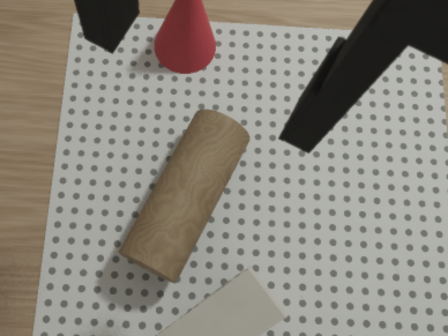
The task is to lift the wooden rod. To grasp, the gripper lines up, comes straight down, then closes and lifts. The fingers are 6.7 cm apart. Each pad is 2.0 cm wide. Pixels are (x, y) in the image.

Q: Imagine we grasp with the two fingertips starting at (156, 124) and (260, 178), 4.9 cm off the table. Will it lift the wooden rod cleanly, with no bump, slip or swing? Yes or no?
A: No
